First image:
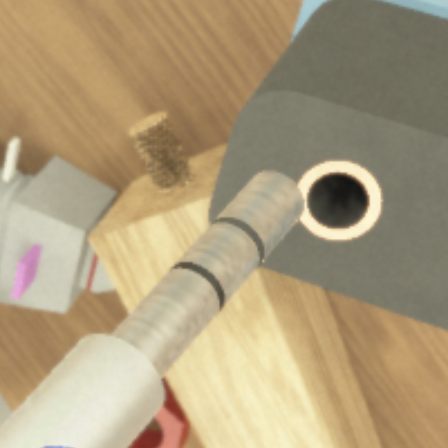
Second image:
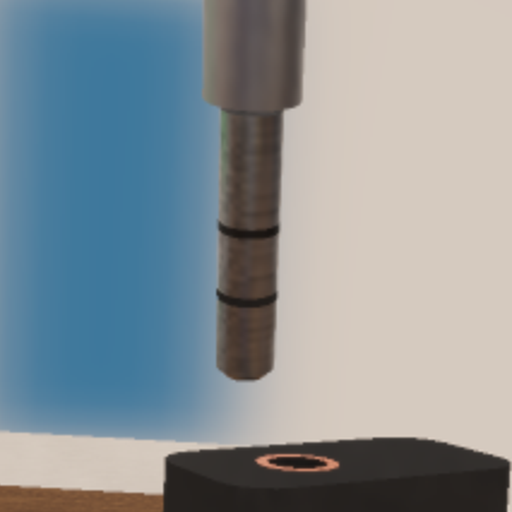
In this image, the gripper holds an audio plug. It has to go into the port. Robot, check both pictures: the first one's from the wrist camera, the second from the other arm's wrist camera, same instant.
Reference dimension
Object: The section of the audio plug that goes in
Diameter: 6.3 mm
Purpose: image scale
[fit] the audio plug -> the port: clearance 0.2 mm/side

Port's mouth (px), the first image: (337, 201)
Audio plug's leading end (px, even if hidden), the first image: (281, 192)
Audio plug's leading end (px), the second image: (245, 372)
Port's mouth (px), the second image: (297, 462)
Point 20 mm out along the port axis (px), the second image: (307, 280)
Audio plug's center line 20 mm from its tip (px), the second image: (249, 196)
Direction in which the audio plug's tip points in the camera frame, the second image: [-0.05, 0.90, 0.43]
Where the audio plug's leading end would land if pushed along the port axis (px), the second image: (240, 459)
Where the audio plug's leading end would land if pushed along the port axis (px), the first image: (303, 155)
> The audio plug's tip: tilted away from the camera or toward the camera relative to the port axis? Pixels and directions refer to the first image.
Toward
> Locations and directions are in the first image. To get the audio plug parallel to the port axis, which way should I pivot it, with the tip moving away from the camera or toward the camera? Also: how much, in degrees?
Away, 18°
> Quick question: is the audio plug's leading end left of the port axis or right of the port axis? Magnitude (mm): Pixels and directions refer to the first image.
Left, 5.6 mm
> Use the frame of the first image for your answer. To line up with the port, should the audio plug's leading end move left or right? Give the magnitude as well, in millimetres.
Right, 5.6 mm
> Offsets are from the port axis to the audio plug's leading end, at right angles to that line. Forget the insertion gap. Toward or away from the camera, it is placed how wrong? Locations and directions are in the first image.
Too much toward the camera
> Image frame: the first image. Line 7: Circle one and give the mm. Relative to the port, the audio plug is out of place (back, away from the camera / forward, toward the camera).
Forward, toward the camera, 2.9 mm
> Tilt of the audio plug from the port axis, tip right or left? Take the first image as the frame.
Right
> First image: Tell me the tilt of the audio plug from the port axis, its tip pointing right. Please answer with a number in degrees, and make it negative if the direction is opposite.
8
